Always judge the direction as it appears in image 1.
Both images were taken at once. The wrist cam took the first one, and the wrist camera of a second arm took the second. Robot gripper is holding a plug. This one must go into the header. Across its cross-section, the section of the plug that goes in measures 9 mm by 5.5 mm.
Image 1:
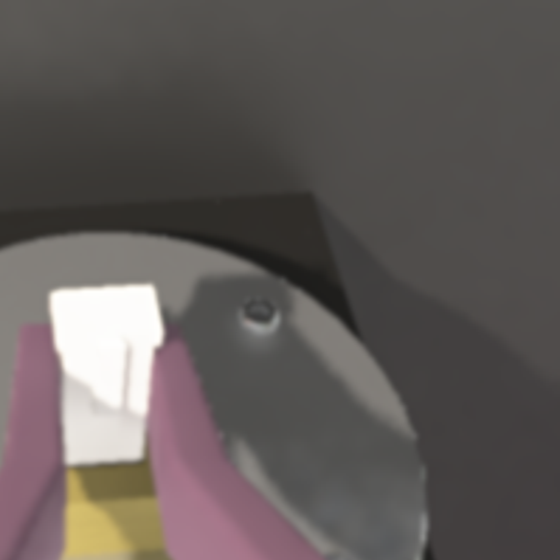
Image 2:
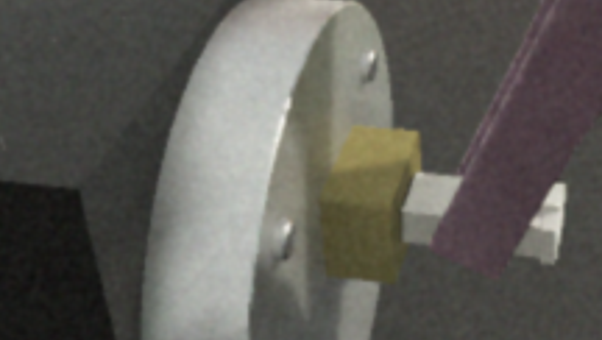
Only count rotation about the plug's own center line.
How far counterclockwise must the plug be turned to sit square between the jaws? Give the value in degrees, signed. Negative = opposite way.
-5
